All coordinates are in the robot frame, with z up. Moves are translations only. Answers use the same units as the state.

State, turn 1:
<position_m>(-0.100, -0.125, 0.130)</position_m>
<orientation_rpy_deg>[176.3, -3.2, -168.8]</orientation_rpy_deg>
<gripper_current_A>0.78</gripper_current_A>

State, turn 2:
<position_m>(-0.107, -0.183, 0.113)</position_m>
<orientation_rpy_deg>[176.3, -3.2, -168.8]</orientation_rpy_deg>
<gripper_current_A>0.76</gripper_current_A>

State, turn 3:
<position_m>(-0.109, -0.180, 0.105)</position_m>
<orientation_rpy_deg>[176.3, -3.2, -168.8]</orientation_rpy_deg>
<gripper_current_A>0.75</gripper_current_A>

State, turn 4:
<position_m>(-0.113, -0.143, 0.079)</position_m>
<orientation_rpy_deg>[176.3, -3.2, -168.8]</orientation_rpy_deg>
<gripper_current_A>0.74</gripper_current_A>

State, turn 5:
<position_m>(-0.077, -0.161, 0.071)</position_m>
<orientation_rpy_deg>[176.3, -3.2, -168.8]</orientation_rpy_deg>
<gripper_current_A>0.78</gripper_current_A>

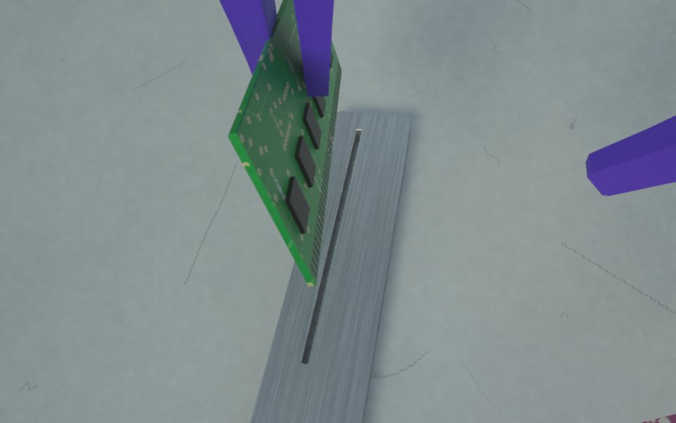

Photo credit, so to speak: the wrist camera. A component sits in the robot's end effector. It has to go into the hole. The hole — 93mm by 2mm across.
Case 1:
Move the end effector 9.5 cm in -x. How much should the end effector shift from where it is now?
(-0.095, 0.000, 0.000)

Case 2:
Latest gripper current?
0.78 A
